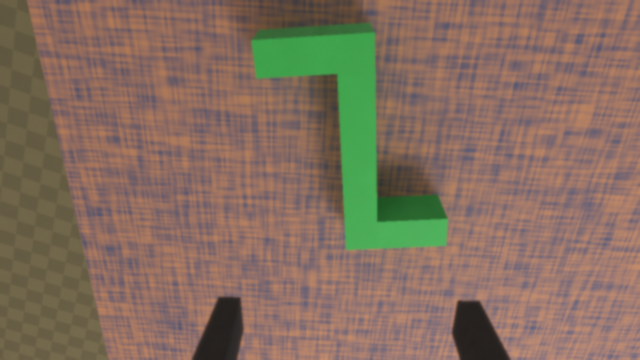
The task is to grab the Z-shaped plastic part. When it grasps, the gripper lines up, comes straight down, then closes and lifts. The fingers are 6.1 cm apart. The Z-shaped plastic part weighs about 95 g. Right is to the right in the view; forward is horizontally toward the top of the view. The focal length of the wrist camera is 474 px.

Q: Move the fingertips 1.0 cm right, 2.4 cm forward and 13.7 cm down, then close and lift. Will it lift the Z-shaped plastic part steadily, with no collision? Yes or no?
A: Yes

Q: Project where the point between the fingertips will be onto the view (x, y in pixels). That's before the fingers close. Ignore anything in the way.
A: (359, 93)

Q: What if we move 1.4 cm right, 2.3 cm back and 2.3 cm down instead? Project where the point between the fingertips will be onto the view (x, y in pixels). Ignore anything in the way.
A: (382, 319)

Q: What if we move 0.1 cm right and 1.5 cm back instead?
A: (350, 353)

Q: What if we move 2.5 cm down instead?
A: (345, 263)

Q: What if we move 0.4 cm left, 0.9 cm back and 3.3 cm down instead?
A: (332, 267)

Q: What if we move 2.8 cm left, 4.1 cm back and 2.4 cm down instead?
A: (267, 353)

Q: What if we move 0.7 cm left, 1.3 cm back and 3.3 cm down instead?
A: (325, 278)
